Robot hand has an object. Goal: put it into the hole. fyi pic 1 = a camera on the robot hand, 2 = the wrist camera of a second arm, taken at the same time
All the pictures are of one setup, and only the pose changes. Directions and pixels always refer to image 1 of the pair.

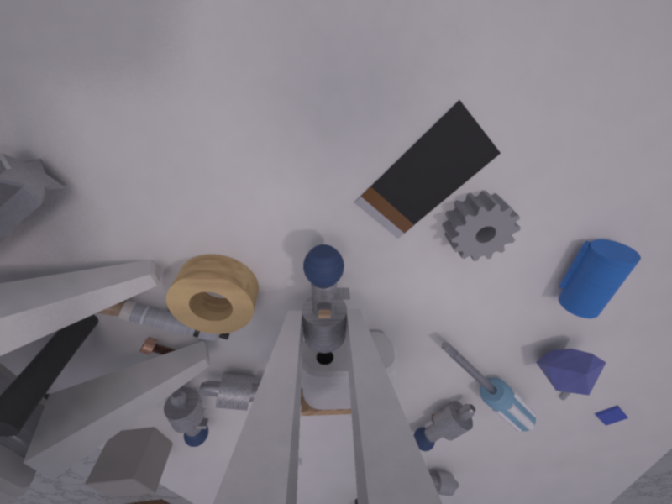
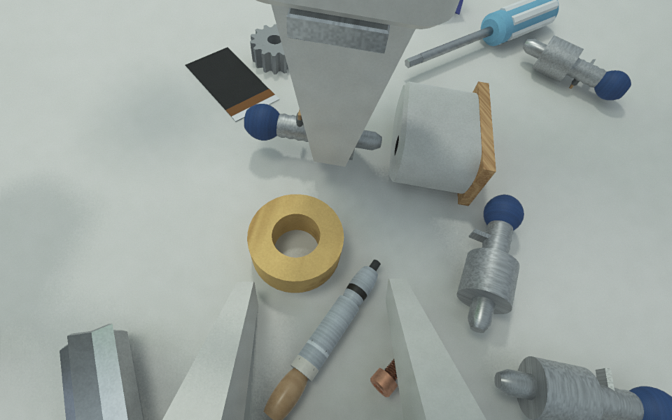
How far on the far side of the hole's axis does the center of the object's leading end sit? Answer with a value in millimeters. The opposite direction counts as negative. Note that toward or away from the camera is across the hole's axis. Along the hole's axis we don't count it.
-0.3

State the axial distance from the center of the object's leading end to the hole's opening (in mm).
7.7 mm

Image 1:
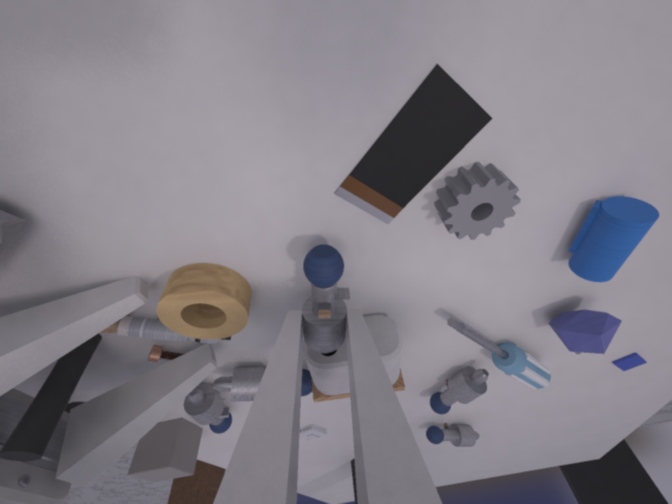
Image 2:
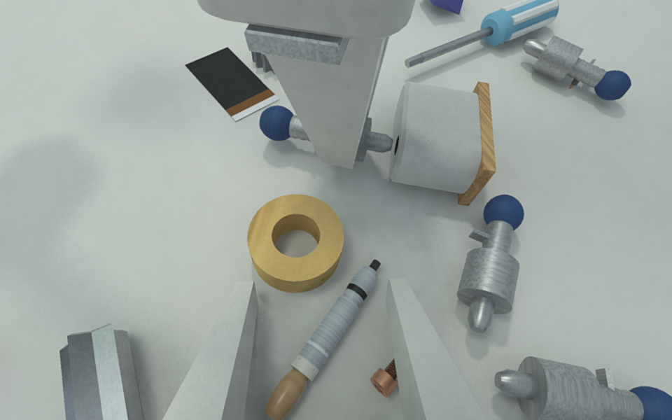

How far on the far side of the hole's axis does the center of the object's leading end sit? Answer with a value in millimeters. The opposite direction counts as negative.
-1.6

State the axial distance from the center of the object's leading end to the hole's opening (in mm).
2.6 mm

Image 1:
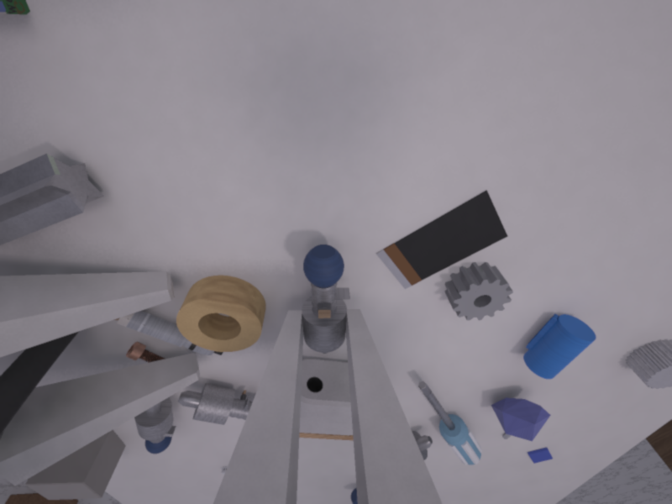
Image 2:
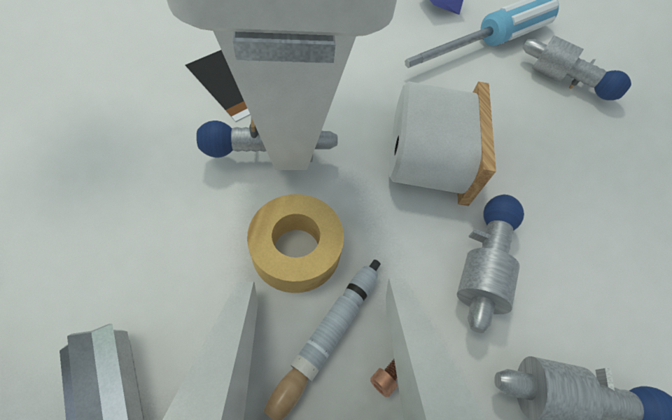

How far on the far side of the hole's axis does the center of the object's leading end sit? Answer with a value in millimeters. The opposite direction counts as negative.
3.5

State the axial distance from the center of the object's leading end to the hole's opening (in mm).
29.0 mm

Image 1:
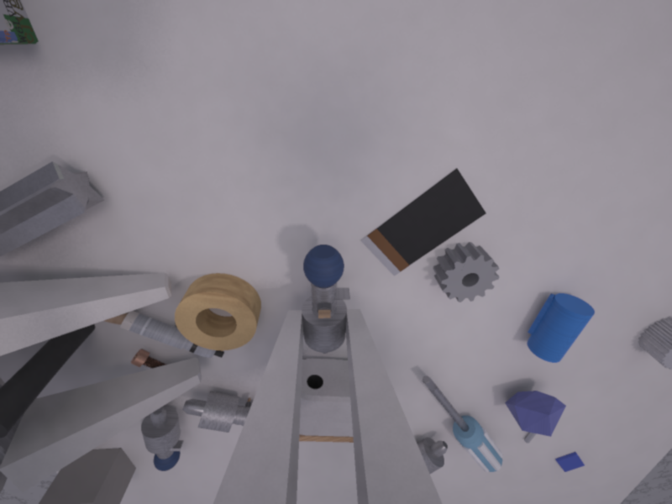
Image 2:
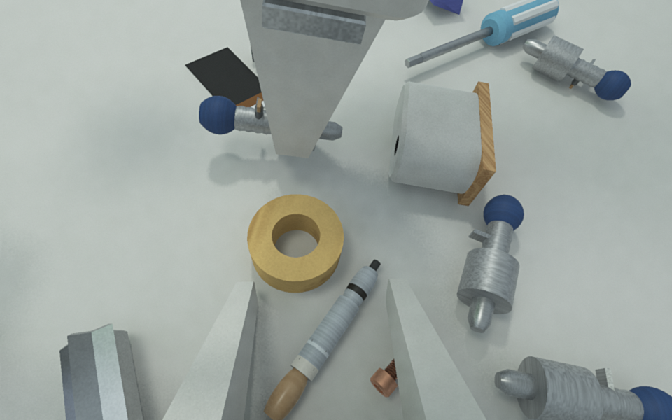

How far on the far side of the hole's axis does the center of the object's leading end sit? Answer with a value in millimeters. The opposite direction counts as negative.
0.5

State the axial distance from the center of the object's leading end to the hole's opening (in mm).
27.6 mm

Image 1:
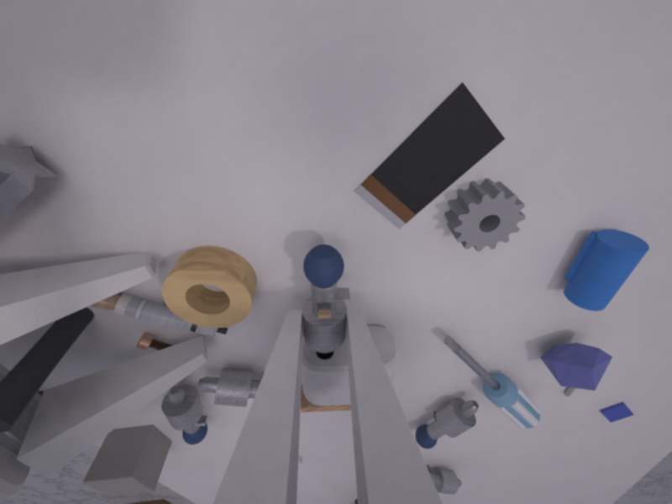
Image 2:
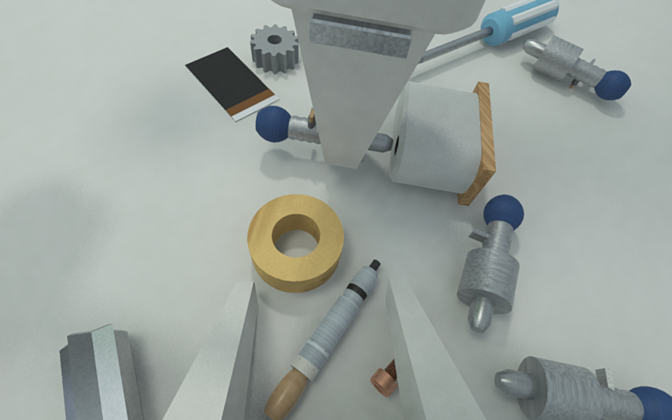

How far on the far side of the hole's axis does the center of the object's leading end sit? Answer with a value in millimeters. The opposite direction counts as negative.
0.0

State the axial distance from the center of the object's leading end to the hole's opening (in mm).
2.3 mm
